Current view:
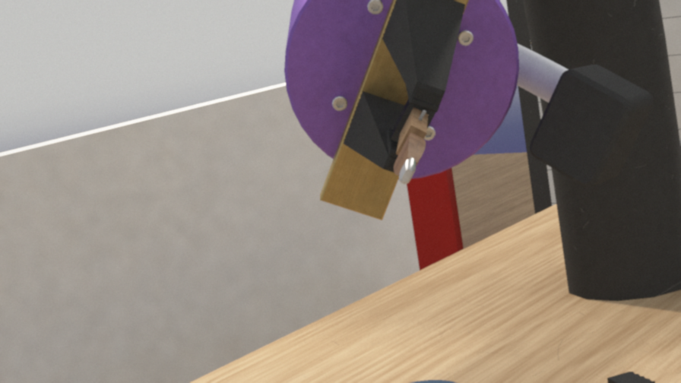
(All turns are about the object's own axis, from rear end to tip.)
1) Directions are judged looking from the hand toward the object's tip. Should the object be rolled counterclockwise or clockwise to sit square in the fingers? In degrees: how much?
6° clockwise
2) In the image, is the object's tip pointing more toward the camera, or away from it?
Toward
